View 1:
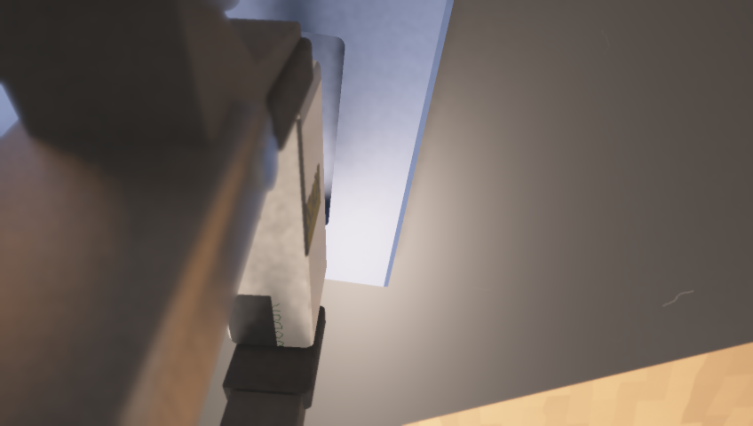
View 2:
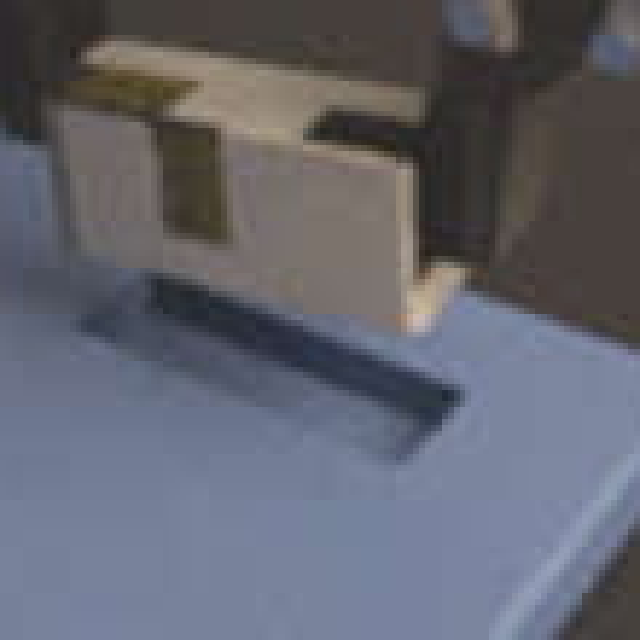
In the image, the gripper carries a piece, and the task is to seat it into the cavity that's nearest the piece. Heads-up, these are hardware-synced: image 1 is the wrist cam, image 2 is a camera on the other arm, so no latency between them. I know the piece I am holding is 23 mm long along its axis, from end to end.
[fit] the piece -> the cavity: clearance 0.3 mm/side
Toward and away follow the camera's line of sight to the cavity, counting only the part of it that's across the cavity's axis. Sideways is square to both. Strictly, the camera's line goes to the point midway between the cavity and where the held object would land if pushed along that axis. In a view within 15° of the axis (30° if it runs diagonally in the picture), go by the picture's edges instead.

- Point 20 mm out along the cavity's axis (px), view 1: x=281, y=191
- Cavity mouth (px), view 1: x=299, y=141
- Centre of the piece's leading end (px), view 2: x=259, y=258
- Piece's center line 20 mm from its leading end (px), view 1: x=262, y=238
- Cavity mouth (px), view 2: x=263, y=359

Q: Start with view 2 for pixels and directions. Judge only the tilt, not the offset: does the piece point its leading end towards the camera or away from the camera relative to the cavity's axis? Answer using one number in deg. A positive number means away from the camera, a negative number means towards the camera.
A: -3

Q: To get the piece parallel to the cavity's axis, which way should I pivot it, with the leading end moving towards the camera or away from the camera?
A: Away
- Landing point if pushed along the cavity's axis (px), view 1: x=299, y=141
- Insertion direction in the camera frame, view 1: [0.06, -0.62, 0.79]
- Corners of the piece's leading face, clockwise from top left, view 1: x=230, y=57, x=318, y=61, x=325, y=268, x=260, y=265

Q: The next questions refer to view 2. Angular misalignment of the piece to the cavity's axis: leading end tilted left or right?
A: Right

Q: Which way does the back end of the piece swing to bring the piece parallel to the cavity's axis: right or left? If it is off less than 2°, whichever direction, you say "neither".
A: Right
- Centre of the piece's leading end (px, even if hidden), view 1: x=284, y=179
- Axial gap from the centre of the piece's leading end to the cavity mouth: 1.57 cm
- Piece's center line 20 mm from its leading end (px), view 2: x=247, y=117
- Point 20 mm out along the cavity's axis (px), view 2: x=259, y=229
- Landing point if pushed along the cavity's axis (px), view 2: x=263, y=359

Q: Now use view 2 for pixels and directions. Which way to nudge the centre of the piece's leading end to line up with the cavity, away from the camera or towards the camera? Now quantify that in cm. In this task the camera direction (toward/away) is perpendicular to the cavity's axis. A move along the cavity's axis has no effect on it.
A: Away, 0.01 cm

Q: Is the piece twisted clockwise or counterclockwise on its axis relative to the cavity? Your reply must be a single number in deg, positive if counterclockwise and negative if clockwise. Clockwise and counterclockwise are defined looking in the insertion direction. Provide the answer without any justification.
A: 6

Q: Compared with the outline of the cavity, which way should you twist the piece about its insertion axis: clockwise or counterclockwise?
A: Twist it clockwise.
